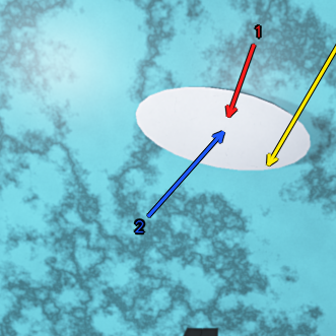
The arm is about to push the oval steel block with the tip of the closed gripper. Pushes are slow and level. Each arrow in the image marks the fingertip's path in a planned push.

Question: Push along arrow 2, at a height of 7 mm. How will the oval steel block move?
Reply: It slides along with almost no turn.
